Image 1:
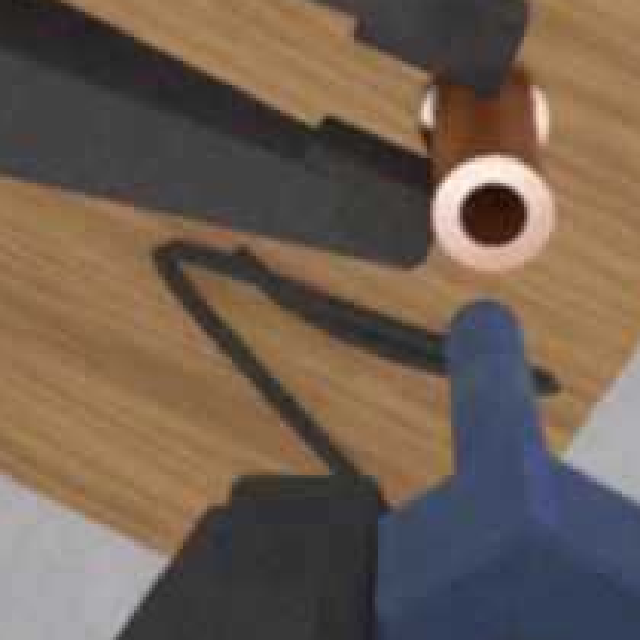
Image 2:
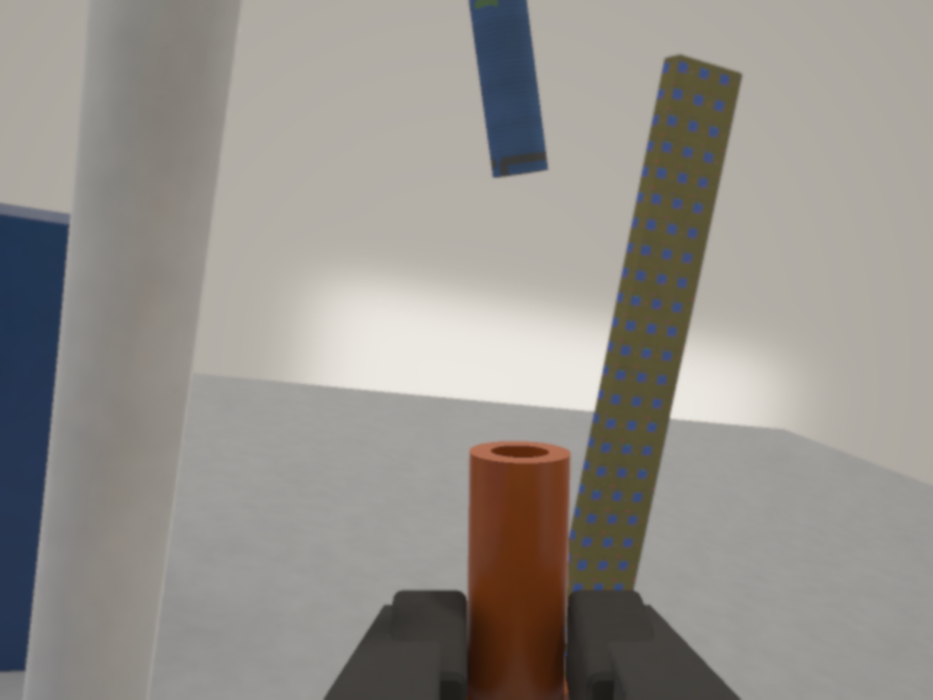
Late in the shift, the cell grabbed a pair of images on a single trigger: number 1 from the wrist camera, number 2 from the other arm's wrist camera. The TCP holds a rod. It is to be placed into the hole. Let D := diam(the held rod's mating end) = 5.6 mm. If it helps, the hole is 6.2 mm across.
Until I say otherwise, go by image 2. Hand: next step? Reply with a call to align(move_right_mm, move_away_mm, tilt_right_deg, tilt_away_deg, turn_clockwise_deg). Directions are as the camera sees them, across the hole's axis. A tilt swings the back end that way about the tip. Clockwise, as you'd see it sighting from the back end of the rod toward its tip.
align(0.5, 2.2, 9, 4, 0)
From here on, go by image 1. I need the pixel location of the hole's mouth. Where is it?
(493, 214)
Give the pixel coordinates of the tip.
(484, 337)
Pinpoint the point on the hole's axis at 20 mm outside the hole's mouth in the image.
(502, 306)
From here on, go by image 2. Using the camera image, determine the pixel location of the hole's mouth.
(519, 451)
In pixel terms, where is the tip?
(520, 173)
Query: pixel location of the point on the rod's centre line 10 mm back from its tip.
(506, 71)
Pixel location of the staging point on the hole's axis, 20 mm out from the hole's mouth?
(523, 261)
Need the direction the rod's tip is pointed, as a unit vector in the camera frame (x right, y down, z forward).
[0.14, 0.98, 0.16]
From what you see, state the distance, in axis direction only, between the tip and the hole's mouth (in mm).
28.7
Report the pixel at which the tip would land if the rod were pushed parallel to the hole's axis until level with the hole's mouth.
(514, 455)
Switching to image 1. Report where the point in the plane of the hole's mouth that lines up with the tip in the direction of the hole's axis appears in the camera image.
(474, 199)
